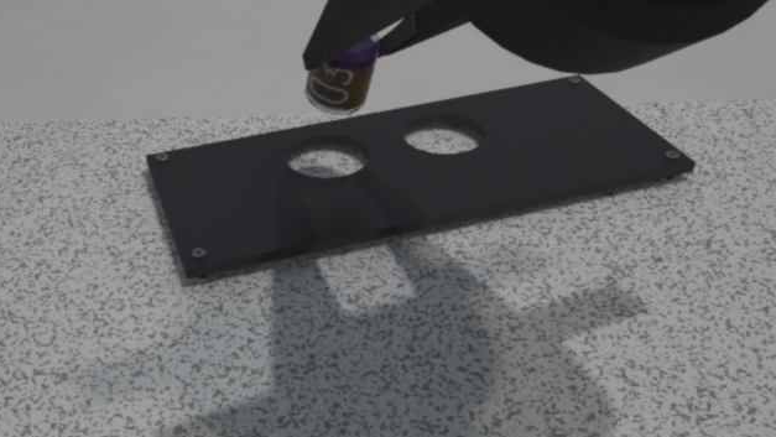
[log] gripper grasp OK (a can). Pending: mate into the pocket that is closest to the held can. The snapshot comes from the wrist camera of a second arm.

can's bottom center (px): (334, 97)
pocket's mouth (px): (327, 155)
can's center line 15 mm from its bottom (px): (342, 62)
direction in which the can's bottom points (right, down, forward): [-0.09, 0.55, 0.83]
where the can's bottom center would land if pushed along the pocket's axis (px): (334, 161)
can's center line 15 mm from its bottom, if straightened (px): (334, 55)
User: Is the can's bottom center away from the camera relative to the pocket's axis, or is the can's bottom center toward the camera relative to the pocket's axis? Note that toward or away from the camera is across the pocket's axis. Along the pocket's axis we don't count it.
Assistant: toward
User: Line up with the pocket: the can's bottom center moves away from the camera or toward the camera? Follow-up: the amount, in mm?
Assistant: away, 4.4 mm
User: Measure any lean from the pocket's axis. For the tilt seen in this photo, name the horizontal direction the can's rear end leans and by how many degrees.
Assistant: Right, 9°
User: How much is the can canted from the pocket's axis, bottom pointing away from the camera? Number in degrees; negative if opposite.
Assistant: 15
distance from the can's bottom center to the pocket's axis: 5.1 mm
